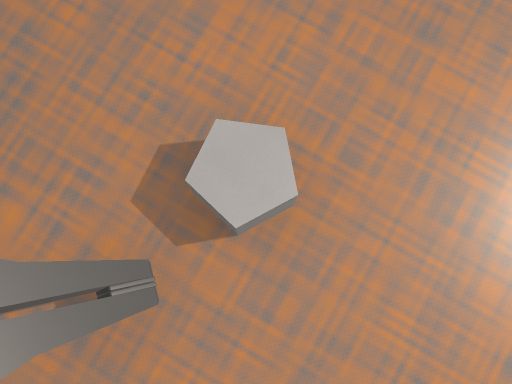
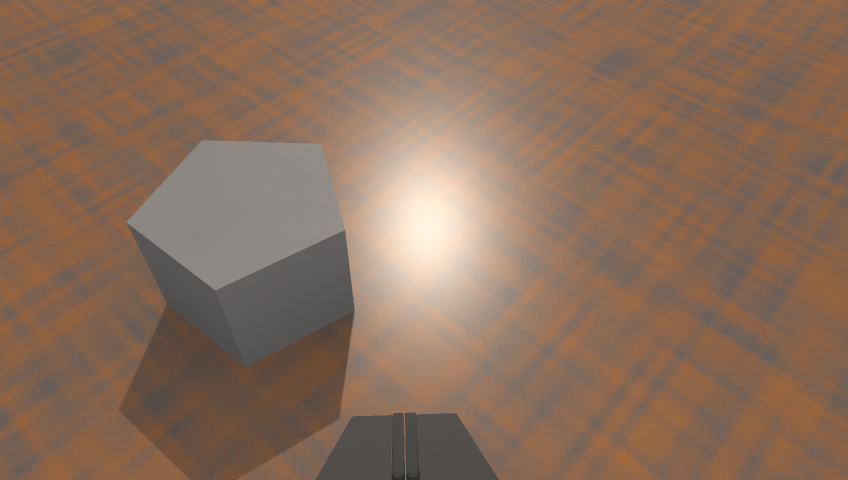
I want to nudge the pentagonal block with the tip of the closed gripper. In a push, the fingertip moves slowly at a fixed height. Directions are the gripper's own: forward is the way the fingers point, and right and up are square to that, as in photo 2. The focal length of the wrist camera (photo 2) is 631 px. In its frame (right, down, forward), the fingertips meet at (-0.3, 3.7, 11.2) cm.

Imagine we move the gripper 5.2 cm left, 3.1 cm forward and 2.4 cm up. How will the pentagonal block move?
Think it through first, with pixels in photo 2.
The push goes from (405, 446) to (160, 277).
In photo 2, it goes mostly left.
The center of mass is at (255, 244).
The push's line passes below the center of mass.
Pushing left, below the center of mass, turns it clockwise.
Answer: It slides, and turns clockwise by about 50° (seen from above).
